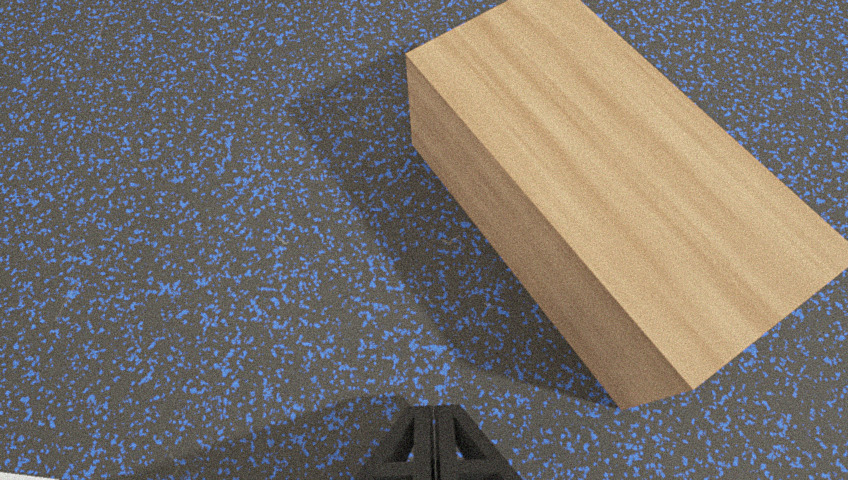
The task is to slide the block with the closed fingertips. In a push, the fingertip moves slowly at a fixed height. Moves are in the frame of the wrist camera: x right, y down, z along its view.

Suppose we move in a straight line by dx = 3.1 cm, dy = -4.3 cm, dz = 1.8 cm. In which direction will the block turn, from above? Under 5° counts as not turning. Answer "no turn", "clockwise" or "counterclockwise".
no turn
